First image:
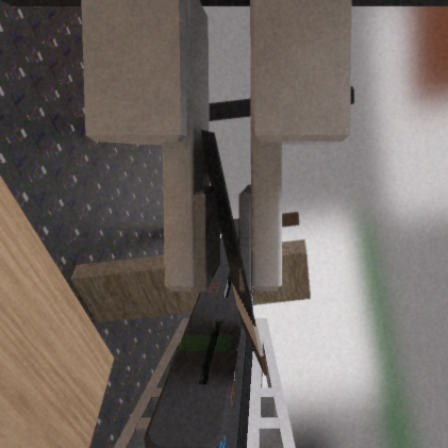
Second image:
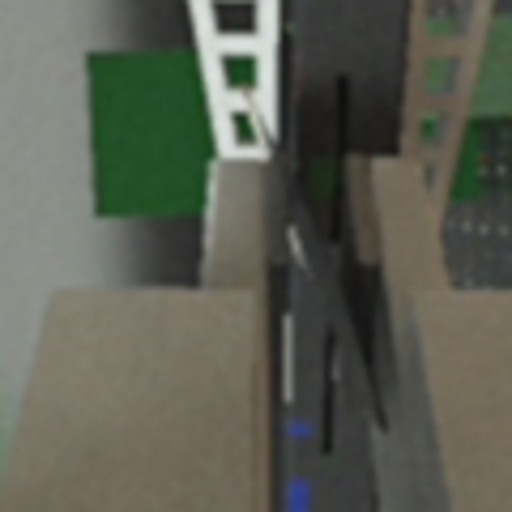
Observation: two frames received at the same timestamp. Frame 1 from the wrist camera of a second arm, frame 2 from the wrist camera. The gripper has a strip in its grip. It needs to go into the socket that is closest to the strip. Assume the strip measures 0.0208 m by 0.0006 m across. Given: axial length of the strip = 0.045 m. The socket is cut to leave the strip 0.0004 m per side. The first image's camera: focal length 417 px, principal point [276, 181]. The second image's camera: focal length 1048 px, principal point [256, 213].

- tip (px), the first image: [252, 345]
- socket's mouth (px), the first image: [211, 347]
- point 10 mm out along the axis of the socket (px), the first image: [209, 303]
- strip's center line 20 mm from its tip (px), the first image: [232, 255]
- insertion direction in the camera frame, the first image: [0.00, 0.98, 0.21]
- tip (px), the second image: [268, 163]
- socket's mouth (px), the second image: [340, 163]
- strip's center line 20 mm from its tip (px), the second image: [305, 241]
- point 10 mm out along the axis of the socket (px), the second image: [346, 200]
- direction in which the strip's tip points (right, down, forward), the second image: [-0.18, -0.44, 0.88]
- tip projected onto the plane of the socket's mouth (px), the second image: [268, 160]
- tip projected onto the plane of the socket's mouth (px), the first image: [252, 348]
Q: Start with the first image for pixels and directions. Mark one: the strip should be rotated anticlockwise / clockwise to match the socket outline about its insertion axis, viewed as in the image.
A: clockwise
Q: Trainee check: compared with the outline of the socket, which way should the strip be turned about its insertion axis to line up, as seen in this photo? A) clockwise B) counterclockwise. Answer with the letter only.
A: A
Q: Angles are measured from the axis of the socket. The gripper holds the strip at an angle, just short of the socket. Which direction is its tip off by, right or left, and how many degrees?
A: Right, 10.4 degrees
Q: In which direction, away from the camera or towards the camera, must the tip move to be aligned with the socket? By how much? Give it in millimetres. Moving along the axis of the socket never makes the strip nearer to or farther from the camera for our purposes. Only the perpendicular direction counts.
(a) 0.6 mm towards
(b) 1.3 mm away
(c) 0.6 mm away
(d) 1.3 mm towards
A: b
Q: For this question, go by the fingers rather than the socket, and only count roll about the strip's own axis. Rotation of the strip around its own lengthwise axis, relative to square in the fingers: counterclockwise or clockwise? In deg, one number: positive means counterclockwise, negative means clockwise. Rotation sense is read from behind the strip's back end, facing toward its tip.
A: 17.1
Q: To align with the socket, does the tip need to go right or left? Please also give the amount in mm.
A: 8.4 mm left
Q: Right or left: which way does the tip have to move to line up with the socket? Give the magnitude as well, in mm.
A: 8.4 mm left
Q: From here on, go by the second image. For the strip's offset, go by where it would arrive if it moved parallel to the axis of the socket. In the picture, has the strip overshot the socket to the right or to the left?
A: It has overshot to the left.
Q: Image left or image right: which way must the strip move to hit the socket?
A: Image right
